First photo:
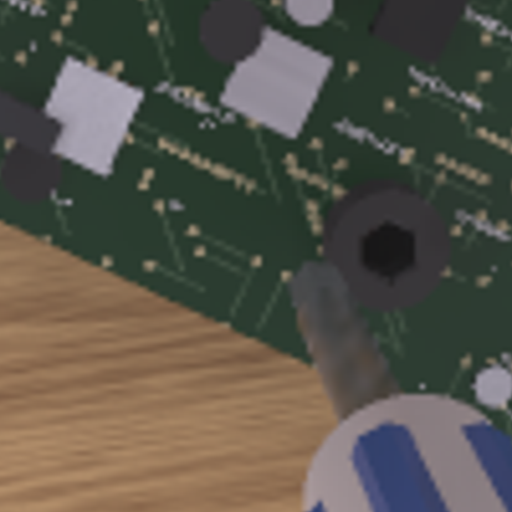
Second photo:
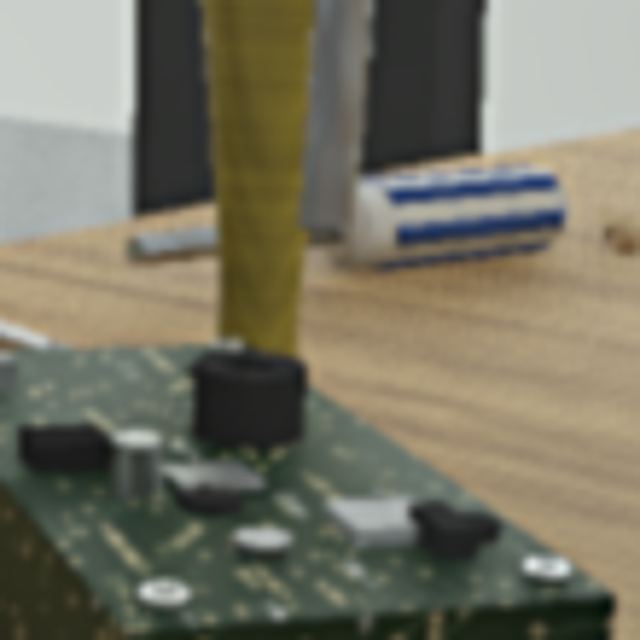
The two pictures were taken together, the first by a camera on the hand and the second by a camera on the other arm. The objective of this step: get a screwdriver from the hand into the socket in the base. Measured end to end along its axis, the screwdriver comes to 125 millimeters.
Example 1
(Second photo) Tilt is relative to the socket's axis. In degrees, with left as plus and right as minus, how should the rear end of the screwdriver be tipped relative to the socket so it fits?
+3°

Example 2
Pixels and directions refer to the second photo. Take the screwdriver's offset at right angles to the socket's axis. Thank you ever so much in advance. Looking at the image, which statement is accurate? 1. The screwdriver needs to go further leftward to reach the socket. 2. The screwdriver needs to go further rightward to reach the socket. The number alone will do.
1

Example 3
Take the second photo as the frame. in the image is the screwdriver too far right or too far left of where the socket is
too far right

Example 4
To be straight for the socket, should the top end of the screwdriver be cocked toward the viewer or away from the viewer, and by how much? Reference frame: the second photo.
Toward the viewer, 6°

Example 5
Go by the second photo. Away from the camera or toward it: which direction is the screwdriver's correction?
Away from the camera.

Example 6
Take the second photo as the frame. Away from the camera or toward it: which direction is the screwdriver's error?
Toward the camera.

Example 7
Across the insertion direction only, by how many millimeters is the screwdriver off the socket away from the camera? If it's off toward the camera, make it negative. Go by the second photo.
-6.5 mm
